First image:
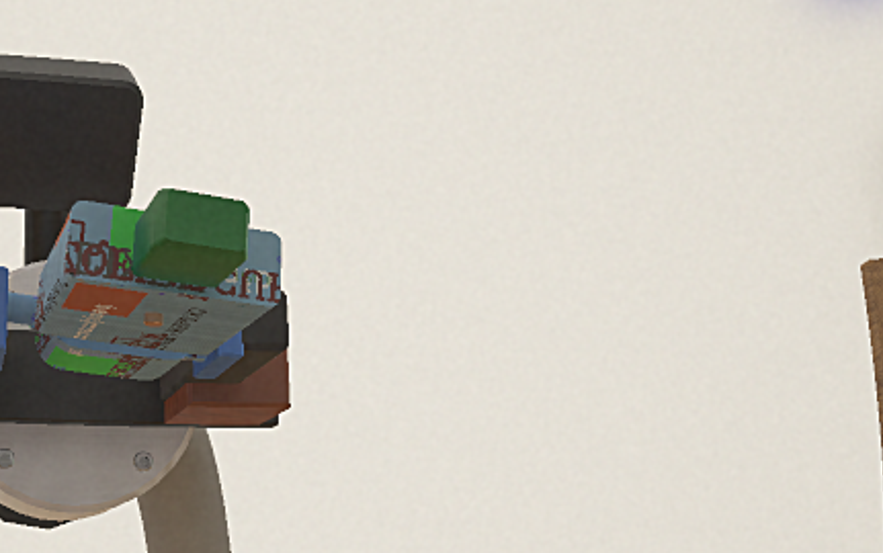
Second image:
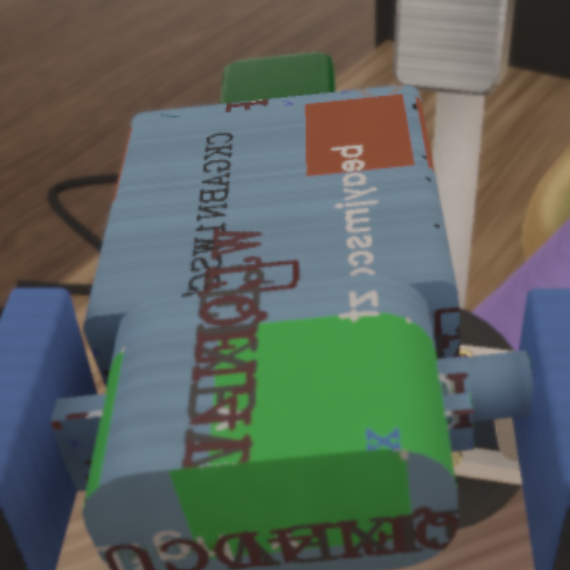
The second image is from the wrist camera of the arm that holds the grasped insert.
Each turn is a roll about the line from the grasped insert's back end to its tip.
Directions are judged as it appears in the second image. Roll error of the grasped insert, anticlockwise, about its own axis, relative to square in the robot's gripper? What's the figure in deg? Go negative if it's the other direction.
5
